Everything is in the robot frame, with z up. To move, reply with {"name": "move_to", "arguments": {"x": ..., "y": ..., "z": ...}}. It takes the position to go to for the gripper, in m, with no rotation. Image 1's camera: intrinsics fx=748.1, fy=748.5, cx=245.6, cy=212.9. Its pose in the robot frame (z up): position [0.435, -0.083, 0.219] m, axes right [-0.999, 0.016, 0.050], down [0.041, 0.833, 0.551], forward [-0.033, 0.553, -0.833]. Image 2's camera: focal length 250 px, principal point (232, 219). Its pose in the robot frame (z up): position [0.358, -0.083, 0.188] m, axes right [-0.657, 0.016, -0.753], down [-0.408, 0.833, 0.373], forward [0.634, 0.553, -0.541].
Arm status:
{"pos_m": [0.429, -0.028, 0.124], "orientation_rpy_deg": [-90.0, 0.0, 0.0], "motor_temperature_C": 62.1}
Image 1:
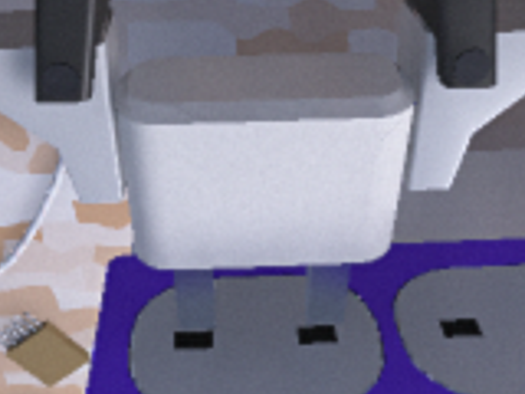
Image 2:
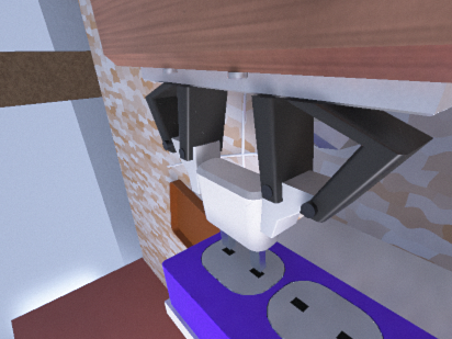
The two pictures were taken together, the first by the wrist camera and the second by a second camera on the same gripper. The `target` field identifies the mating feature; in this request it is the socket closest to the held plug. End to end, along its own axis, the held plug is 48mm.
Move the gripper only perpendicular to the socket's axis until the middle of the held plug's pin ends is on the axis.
{"name": "move_to", "arguments": {"x": 0.430, "y": -0.028, "z": 0.124}}
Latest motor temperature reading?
62.1 C
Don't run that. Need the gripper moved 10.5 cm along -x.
{"name": "move_to", "arguments": {"x": 0.324, "y": -0.028, "z": 0.124}}
